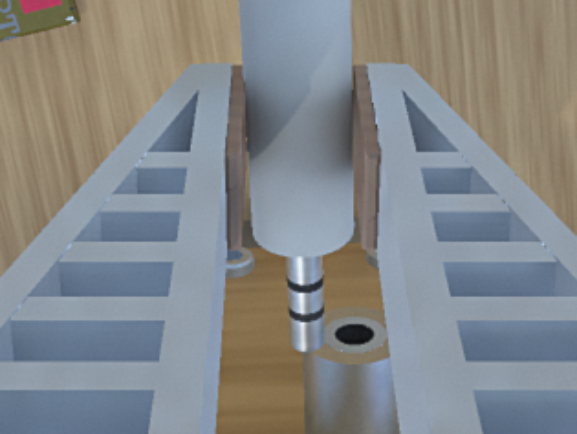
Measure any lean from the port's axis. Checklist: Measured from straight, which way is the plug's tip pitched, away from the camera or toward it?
The tip is pitched 4.9° away from the camera.
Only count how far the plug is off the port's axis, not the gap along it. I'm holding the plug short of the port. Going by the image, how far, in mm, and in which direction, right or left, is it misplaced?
4.8 mm, left
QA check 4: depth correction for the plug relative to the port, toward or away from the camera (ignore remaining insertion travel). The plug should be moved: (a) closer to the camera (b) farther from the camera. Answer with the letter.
b
